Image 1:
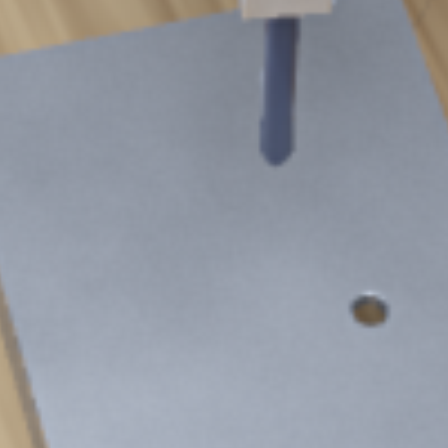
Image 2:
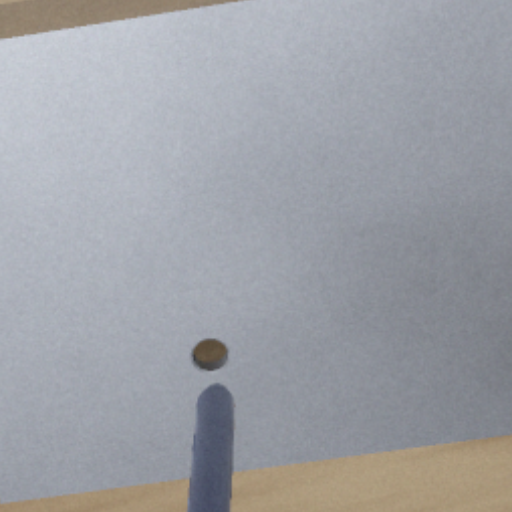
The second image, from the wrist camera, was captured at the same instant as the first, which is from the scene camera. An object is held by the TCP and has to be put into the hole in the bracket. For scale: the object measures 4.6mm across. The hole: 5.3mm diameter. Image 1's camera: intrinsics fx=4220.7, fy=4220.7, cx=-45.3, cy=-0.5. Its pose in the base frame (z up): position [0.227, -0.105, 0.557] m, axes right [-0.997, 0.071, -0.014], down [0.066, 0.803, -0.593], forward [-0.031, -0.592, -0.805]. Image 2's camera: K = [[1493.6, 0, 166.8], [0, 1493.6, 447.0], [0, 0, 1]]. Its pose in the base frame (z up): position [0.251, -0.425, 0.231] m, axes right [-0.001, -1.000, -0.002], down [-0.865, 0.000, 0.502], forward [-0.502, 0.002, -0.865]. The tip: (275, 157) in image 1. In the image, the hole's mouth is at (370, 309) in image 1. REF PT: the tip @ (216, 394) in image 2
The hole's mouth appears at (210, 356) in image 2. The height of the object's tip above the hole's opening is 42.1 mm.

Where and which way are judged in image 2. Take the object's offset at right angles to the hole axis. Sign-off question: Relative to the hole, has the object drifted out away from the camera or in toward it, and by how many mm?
In toward the camera, 16.0 mm
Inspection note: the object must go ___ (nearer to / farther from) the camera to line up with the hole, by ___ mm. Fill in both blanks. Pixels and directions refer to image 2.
Farther from, 16.0 mm
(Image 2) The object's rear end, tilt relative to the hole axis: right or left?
left
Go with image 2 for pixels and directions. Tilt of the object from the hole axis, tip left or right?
right
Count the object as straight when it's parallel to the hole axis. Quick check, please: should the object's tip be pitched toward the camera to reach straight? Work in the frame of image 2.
Yes
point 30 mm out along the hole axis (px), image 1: (383, 195)
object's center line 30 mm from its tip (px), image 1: (281, 42)
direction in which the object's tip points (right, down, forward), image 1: [0.04, 0.54, 0.84]
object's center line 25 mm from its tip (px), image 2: (209, 499)
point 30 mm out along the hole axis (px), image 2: (215, 457)
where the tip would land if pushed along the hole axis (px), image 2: (209, 257)
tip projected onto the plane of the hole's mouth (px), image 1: (262, 319)
